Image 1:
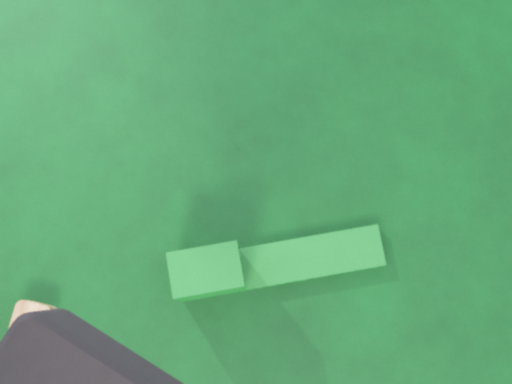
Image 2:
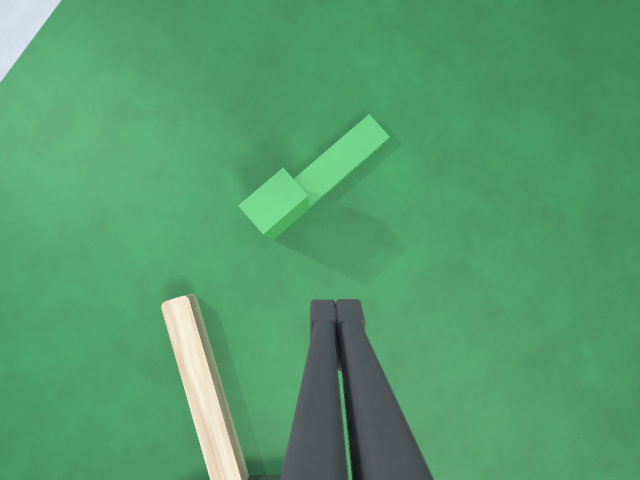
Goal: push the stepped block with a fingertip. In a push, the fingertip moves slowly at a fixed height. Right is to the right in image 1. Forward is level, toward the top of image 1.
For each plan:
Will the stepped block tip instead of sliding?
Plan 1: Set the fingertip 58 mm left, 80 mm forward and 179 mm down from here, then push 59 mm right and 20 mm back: No
